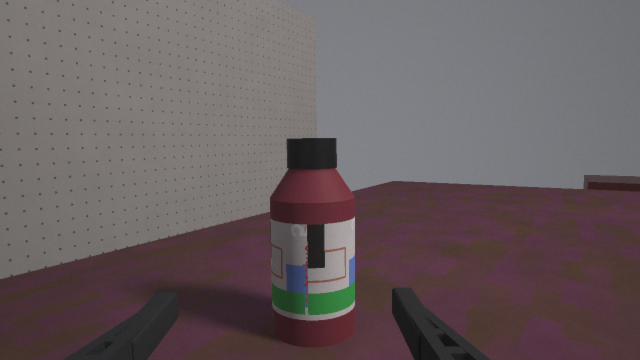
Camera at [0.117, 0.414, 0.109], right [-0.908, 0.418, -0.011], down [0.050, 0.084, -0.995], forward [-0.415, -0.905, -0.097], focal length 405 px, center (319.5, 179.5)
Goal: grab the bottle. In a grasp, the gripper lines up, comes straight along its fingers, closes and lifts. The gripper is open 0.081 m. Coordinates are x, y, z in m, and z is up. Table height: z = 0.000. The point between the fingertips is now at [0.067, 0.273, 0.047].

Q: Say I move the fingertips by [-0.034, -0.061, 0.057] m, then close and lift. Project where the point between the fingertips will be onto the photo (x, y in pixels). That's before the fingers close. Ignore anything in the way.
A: [304, 149]

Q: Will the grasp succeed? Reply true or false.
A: false
